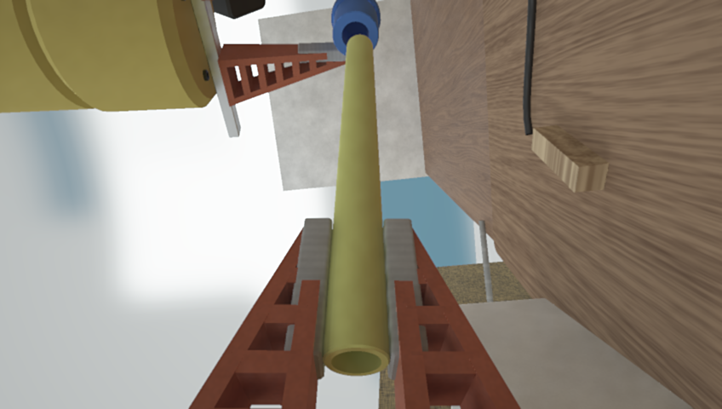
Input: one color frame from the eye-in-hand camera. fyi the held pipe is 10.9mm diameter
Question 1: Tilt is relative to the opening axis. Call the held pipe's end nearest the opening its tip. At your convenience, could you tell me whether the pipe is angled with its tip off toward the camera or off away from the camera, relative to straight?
Away

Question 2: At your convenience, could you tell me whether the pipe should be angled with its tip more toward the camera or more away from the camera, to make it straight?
Toward

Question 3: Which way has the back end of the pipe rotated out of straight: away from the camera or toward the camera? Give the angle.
Toward the camera, 2°

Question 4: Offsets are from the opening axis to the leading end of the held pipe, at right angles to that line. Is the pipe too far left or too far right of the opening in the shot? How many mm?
Right, 1.8 mm

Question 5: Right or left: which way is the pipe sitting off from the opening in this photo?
right

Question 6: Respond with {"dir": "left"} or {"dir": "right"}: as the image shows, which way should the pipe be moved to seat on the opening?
{"dir": "left"}
